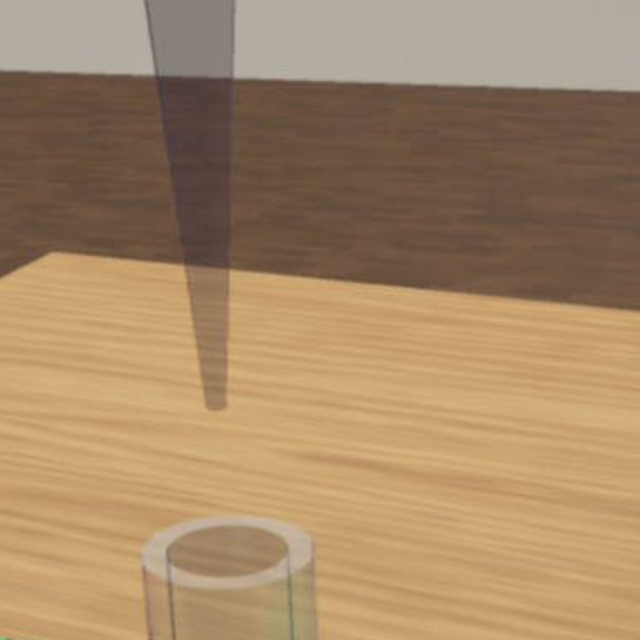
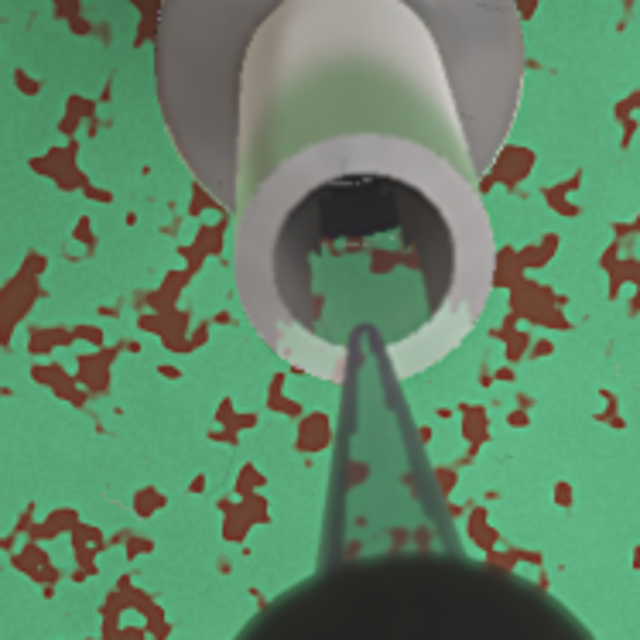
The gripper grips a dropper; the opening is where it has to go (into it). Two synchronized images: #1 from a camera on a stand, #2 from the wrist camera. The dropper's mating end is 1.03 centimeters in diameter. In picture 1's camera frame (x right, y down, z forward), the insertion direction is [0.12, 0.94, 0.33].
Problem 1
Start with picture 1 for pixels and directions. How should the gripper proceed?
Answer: It's lined up and straight, so guide it straight in.
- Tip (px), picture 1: (216, 407)
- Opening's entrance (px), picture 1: (226, 550)
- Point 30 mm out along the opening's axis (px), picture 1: (208, 281)
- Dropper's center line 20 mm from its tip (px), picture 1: (204, 220)
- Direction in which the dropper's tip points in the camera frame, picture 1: [0.12, 0.94, 0.33]
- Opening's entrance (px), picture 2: (363, 262)
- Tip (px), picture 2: (365, 337)
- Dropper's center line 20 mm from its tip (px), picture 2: (378, 454)
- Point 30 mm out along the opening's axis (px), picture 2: (383, 413)
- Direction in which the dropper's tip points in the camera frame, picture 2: [0.00, -0.41, 0.91]
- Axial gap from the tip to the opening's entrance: 16.5 mm
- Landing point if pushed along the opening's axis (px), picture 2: (356, 261)
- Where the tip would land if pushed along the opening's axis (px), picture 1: (225, 552)
